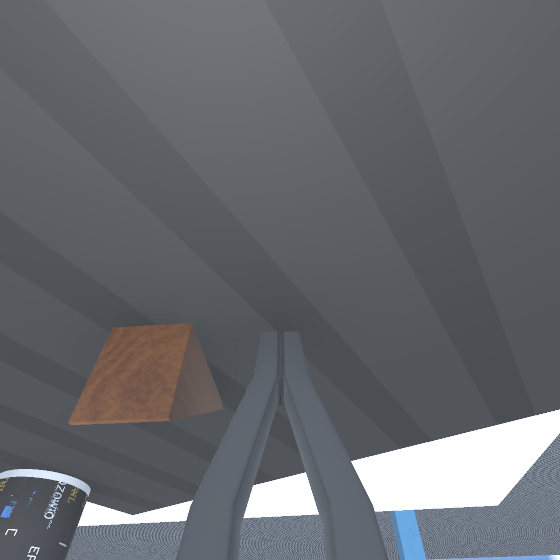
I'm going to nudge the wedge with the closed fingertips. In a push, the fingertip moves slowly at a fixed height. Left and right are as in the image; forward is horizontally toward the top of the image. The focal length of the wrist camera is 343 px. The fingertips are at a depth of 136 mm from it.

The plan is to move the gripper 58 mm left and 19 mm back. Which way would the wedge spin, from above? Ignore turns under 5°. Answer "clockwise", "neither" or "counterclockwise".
counterclockwise

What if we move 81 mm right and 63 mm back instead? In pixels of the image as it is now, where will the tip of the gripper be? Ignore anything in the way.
(436, 421)

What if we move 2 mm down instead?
(280, 343)
